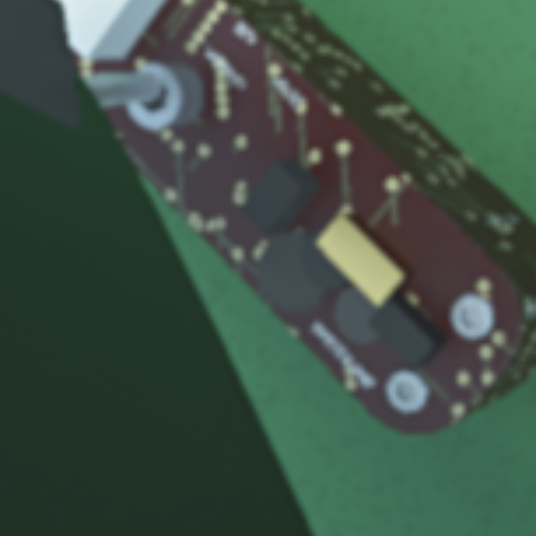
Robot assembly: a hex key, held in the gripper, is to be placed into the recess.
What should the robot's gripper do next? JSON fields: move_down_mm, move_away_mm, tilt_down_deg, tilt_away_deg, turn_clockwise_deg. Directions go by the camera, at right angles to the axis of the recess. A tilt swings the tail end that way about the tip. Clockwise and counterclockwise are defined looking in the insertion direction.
{"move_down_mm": 1.0, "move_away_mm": -0.2, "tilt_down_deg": -1, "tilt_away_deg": 1, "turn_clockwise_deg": 0}
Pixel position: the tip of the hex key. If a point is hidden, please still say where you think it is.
[150, 86]
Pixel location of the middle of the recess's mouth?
[153, 96]
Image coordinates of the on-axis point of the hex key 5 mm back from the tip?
[124, 88]
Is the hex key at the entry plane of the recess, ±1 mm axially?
yes
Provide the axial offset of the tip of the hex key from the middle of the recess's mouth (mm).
0.2 mm
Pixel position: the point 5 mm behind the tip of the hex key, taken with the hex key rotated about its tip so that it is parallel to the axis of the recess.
[123, 88]
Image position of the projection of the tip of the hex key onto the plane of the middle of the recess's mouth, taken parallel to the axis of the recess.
[151, 86]
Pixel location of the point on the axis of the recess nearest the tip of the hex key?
[152, 96]
